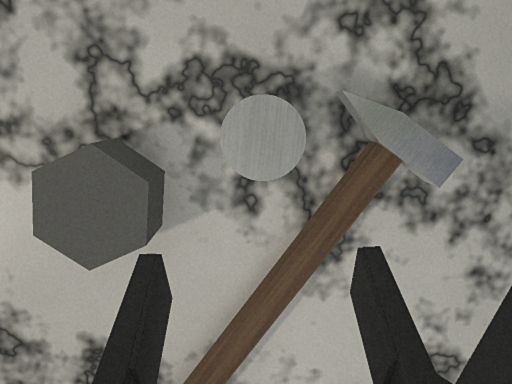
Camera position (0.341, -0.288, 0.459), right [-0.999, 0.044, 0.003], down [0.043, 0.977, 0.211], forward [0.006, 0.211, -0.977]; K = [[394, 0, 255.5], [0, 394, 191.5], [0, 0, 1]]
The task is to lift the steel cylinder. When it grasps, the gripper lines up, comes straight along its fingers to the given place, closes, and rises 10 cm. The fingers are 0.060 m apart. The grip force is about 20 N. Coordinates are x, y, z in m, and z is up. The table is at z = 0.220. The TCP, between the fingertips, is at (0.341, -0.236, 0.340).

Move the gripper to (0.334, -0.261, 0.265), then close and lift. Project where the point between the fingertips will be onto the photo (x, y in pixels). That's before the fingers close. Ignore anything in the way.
(271, 162)

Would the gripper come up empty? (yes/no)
yes

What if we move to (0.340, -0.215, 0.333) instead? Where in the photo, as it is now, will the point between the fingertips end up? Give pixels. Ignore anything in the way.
(266, 318)

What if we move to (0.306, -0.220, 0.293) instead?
(339, 259)

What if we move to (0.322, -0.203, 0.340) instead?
(320, 361)
